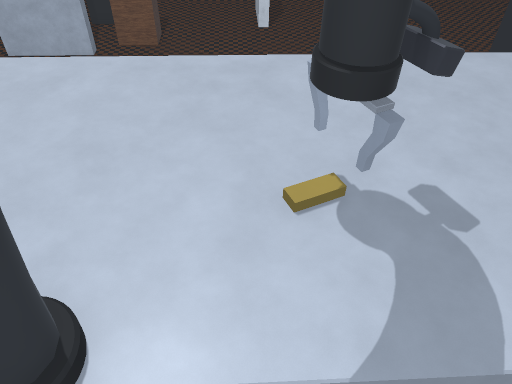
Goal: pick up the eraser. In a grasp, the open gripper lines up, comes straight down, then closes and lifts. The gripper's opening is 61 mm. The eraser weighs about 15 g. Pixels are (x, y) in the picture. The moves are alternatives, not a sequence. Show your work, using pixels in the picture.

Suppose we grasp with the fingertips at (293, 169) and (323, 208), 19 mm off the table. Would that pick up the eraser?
Way in: clear.
Between the pads: nothing. They close 6 mm short of it.
Answer: No

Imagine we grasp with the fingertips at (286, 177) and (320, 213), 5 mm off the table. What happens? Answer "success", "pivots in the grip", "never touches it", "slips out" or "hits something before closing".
Way in: clear.
The fingers overlap it by 8 mm from their tips.
Width at the pads: 24 mm
Once gripped, the pads press on it about 5° from head-on.
Weight: about 15 g
Center of mass: (314, 191), 12 mm horizontally from the middle of where it's gripped
The pads can hold that.
Answer: success

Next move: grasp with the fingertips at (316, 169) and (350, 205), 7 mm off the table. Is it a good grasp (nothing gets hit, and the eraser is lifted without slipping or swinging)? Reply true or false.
Way in: clear.
The fingers overlap it by 6 mm from their tips.
Width at the pads: 23 mm
Once gripped, the pads press on it head-on.
Weight: about 15 g
Center of mass: (314, 191), 21 mm horizontally from the middle of where it's gripped
The pads can hold that.
Answer: true

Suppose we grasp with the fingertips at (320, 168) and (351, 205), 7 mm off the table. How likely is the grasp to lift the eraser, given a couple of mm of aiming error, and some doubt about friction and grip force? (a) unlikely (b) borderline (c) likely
Way in: clear.
The fingers overlap it by 6 mm from their tips.
Width at the pads: 23 mm
Once gripped, the pads press on it head-on.
Weight: about 15 g
Center of mass: (314, 191), 24 mm horizontally from the middle of where it's gripped
The pads can hold that.
Answer: c

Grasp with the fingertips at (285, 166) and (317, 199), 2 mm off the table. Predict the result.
Way in: a finger hits the eraser at (317, 196).
Answer: A finger hits the eraser on the way in.
